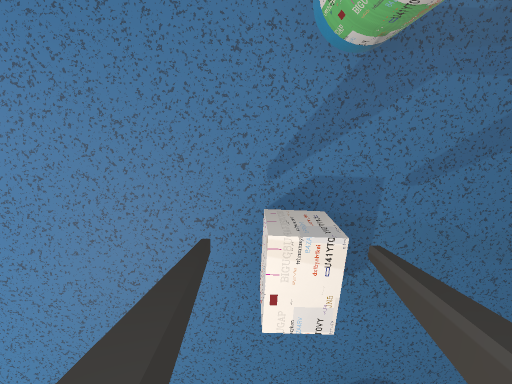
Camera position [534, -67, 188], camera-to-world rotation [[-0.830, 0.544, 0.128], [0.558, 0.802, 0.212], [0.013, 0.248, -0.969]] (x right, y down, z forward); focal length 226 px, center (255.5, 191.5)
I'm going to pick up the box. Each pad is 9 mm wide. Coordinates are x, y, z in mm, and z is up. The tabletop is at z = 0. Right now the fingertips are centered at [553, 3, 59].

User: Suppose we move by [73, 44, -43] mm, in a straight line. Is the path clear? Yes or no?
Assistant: No

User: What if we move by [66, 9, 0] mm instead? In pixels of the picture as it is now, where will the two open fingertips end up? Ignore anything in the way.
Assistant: [139, 305] and [287, 310]

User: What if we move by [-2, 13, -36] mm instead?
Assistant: [231, 234] and [355, 238]
